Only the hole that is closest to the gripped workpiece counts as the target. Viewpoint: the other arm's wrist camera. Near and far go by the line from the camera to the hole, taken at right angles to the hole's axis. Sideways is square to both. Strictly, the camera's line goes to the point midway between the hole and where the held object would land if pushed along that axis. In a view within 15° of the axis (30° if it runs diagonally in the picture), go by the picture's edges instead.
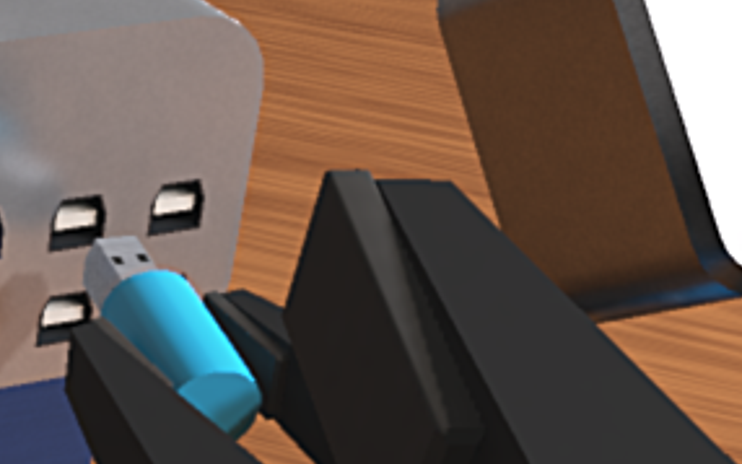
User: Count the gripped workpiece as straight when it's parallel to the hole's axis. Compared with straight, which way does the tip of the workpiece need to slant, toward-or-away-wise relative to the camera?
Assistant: Toward the camera
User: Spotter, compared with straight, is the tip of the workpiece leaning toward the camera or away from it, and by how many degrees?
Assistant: Away from the camera, 5°
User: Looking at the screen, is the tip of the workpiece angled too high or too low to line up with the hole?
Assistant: Too high
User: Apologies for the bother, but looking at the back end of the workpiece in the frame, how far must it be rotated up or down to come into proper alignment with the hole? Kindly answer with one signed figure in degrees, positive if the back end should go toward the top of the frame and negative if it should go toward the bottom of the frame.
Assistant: +11°
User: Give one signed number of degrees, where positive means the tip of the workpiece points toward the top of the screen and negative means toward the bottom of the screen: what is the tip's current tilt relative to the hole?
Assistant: 11
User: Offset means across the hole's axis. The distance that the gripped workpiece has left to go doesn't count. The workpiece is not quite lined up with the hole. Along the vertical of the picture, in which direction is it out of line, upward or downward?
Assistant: Downward
